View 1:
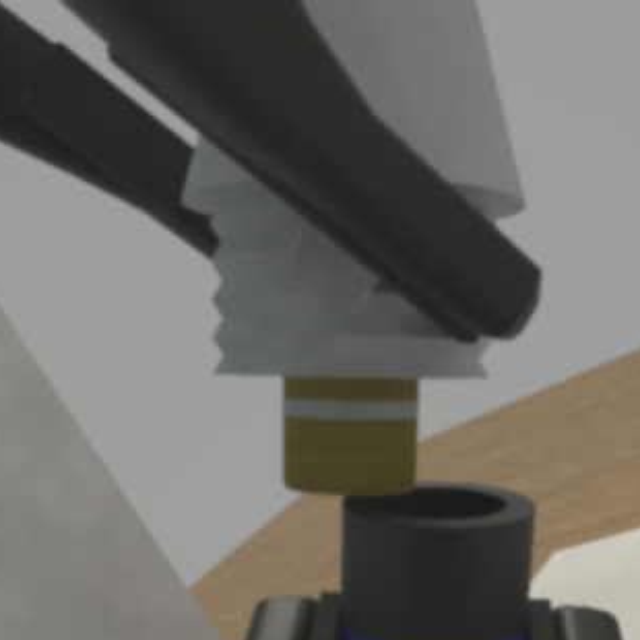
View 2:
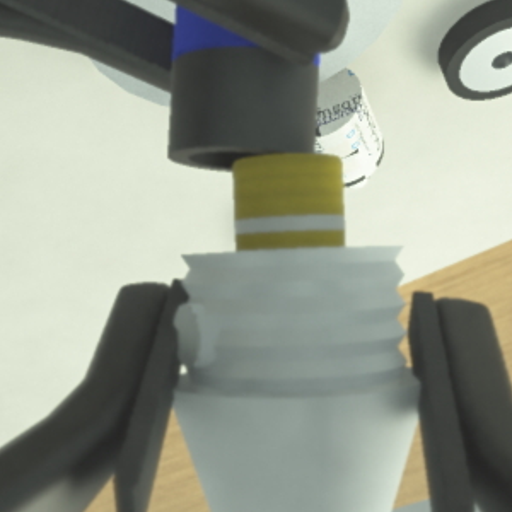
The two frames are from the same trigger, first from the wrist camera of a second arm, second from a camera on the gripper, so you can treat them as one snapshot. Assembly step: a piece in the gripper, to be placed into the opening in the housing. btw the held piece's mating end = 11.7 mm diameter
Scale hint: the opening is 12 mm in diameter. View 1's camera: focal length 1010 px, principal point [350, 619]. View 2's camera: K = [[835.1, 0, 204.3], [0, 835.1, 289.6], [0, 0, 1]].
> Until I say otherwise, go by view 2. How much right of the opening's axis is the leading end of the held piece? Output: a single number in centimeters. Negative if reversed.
0.51
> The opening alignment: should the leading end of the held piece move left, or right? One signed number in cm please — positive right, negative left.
-0.51
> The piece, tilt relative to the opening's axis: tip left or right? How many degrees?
Left, 5°
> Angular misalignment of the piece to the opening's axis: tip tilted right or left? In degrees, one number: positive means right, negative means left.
-5
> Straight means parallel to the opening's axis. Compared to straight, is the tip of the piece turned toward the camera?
Yes
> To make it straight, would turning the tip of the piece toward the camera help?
No
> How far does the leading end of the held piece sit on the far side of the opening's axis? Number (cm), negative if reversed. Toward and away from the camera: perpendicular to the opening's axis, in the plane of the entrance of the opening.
-0.61
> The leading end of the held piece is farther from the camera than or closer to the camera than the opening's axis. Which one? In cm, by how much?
Closer, 0.61 cm
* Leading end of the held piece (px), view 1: [349, 487]
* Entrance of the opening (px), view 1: [437, 502]
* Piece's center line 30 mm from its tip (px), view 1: [355, 115]
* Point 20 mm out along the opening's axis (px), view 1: [447, 255]
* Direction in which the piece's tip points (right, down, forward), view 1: [-0.02, 0.97, 0.24]
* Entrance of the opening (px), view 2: [240, 161]
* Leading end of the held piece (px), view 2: [286, 160]
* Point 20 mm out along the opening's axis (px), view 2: [230, 336]
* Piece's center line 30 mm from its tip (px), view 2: [297, 441]
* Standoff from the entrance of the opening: 0.07 cm
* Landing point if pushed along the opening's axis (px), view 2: [287, 153]
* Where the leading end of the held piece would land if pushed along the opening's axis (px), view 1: [349, 496]
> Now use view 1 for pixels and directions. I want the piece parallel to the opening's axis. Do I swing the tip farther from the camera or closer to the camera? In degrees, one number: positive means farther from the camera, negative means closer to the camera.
6
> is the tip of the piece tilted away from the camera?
no
